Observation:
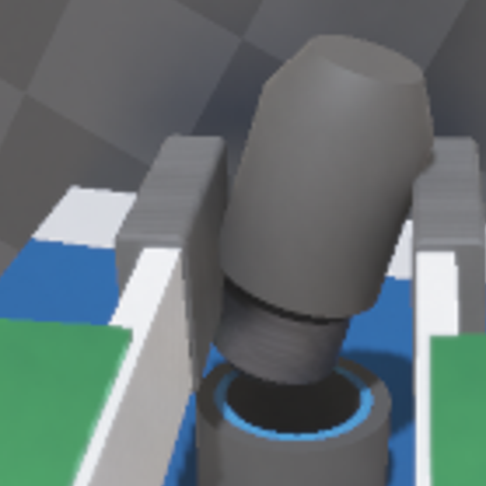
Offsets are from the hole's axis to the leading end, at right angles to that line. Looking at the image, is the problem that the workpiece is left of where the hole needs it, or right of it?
It's left of it.

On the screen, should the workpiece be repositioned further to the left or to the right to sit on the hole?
It should be repositioned further to the right.

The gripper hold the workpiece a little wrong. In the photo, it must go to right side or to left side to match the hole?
Right side

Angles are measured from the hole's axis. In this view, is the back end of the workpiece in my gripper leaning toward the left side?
No

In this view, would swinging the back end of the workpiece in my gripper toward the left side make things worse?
No

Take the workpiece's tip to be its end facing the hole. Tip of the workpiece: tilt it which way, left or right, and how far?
14° to the right

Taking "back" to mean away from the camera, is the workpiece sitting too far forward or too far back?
too far back
